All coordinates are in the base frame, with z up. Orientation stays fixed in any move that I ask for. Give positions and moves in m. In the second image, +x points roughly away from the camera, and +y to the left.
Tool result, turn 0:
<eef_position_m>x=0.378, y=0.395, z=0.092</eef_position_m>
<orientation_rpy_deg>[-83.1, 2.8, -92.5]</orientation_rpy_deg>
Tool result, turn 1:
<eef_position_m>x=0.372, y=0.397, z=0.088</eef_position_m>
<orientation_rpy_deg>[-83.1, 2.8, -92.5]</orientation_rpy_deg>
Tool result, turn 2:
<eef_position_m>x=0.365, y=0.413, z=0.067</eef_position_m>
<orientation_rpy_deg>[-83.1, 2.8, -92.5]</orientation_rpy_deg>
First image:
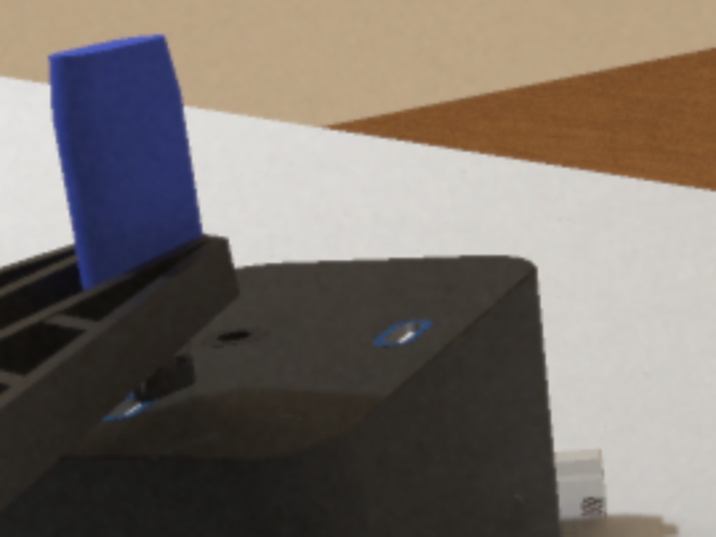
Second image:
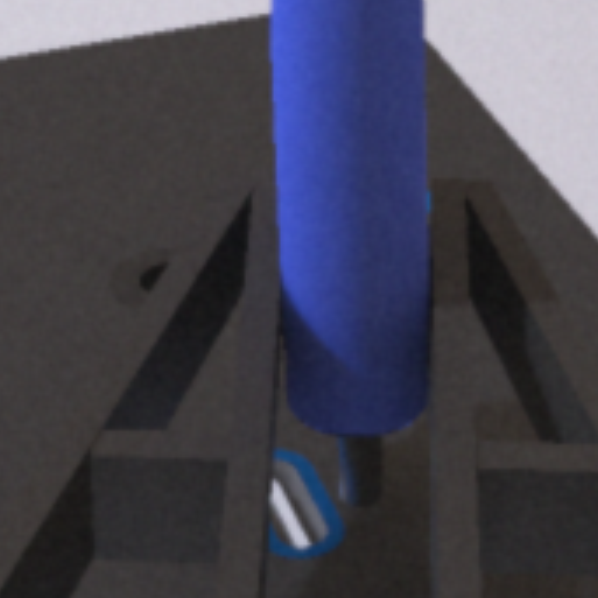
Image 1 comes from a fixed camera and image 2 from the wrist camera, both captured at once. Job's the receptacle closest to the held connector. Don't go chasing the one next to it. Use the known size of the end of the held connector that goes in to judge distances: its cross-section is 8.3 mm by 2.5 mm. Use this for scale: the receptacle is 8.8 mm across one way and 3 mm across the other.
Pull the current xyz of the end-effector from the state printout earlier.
x=0.365, y=0.413, z=0.067
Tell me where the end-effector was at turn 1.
x=0.372, y=0.397, z=0.088
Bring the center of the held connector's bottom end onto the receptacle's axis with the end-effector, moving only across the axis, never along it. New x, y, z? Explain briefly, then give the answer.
Now at x=0.365, y=0.413, z=0.067
Move by x=-0.001, y=0.005, z=0.000
x: 0.365 - 0.001 = 0.364
y: 0.413 + 0.005 = 0.418
z: 0.067 + 0.000 = 0.067
So: x=0.364, y=0.418, z=0.067
